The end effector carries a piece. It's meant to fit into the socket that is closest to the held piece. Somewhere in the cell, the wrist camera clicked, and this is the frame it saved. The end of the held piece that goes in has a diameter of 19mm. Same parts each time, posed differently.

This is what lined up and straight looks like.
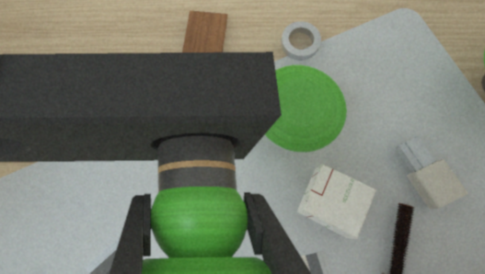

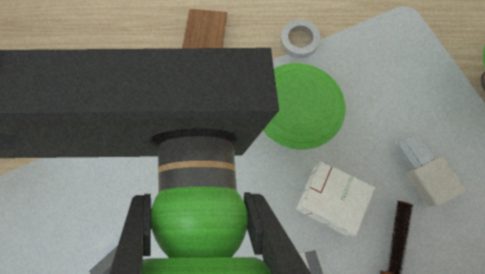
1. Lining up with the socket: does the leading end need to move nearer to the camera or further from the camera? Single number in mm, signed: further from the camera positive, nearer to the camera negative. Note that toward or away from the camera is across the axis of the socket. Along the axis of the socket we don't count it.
0

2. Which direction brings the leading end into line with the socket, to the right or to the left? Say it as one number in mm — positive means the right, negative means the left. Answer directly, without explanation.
0
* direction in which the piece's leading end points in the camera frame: [-0.01, -0.91, 0.42]

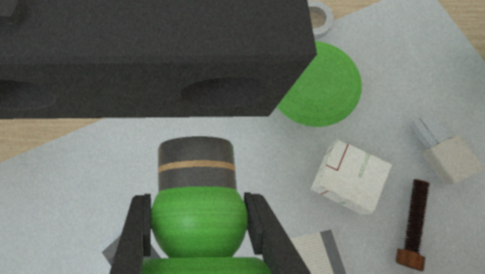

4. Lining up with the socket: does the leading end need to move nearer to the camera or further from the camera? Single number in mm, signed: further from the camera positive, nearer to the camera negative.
-6

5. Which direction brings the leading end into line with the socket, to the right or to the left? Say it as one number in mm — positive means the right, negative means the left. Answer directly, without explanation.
8
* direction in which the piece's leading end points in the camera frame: [-0.01, -0.90, 0.43]

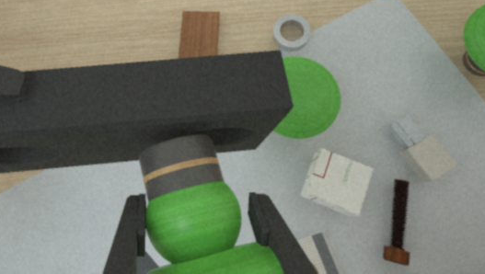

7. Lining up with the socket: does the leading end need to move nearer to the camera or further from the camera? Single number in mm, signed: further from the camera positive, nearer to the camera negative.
11

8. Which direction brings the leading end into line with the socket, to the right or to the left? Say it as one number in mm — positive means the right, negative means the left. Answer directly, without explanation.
10
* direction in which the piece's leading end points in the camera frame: [-0.24, -0.88, 0.40]

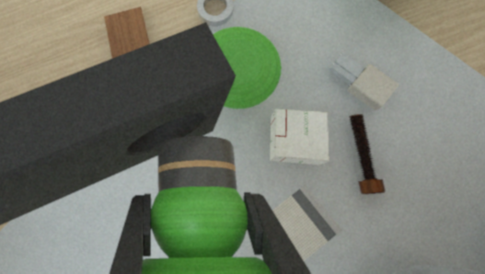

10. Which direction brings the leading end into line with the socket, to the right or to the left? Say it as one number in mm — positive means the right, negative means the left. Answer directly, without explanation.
-5
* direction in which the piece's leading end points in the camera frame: [-0.01, -0.90, 0.43]

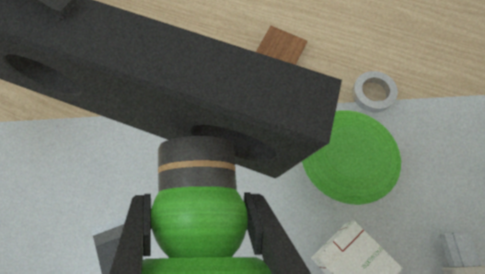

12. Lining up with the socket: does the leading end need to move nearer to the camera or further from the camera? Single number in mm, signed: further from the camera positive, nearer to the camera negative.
0

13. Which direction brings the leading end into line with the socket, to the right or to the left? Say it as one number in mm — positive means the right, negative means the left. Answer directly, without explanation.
9
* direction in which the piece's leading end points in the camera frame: [-0.01, -0.90, 0.43]

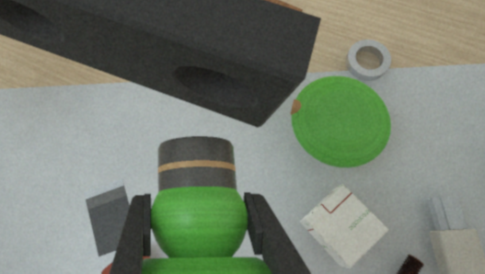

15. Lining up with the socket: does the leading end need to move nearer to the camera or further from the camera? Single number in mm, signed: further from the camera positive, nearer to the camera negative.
-6
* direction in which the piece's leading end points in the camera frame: [-0.01, -0.90, 0.43]

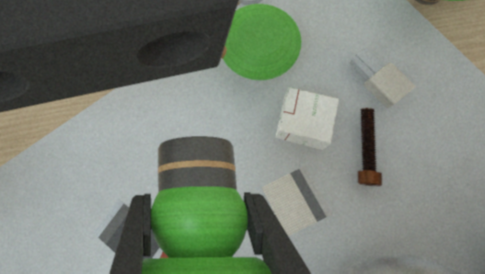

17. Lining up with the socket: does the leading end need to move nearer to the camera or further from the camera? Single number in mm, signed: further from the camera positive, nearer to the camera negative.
5

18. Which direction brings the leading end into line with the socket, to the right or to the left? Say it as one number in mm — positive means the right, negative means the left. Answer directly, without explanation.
1
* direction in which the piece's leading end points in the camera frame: [-0.01, -0.90, 0.43]
